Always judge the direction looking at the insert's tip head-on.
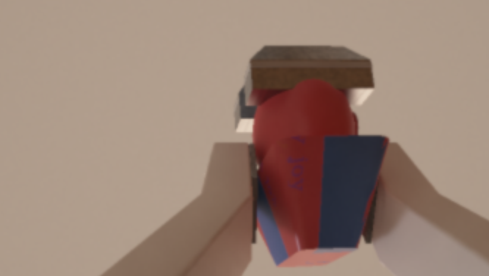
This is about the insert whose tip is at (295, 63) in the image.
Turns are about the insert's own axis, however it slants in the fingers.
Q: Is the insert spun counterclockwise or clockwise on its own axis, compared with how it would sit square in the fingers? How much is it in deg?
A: Counterclockwise, 7°
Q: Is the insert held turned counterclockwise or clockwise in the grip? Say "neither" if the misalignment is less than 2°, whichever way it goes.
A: Counterclockwise
